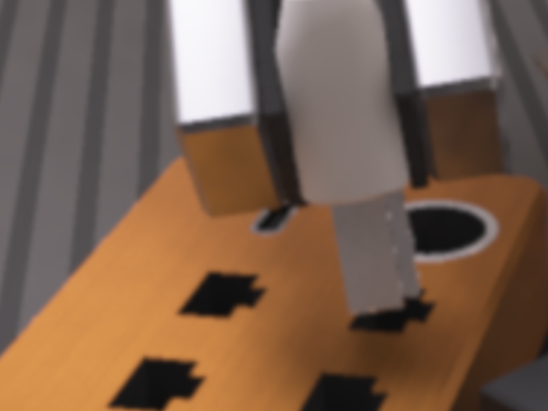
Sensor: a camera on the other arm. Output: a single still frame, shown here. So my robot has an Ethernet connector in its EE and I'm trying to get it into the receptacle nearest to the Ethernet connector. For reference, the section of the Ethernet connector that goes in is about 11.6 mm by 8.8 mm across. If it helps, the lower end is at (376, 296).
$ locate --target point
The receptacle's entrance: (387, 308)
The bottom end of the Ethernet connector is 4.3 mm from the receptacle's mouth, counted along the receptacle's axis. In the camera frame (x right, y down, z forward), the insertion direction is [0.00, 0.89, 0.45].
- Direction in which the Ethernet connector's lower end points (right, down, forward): [0.12, 0.94, 0.32]
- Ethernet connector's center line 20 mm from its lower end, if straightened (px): (367, 151)
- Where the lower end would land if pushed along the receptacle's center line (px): (378, 326)

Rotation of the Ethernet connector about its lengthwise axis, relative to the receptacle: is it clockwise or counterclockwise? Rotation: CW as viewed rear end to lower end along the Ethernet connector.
Counterclockwise

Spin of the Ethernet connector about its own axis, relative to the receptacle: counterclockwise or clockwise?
Counterclockwise

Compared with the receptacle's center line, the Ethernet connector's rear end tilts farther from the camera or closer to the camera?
Farther

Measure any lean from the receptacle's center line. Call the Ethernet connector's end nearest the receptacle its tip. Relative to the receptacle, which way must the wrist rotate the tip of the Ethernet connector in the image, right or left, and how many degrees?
Left, 6 degrees

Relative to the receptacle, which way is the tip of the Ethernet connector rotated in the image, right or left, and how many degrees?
Right, 6 degrees

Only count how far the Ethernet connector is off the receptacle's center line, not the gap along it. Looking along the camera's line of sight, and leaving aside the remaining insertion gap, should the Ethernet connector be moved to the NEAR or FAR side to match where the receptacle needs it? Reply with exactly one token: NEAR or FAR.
FAR

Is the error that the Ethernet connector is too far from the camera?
No
